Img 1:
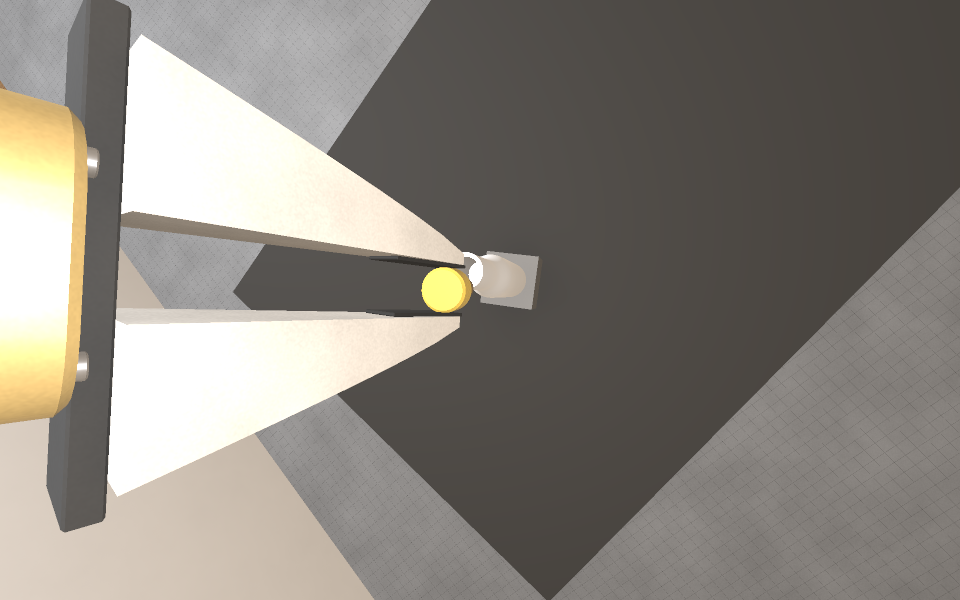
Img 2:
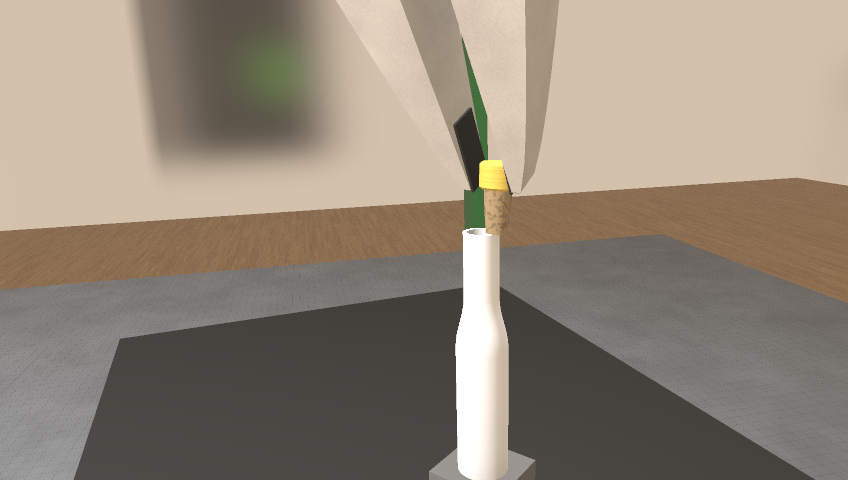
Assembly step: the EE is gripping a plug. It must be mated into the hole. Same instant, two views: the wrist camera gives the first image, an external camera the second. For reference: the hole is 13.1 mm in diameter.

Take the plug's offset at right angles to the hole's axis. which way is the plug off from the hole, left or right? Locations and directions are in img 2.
right
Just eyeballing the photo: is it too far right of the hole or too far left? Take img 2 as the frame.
It's too far right.
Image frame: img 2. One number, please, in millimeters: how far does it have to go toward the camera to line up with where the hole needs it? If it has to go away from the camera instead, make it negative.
-3.8 mm
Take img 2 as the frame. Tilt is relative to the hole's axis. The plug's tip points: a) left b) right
a
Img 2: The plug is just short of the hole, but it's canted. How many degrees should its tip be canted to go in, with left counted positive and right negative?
-3°
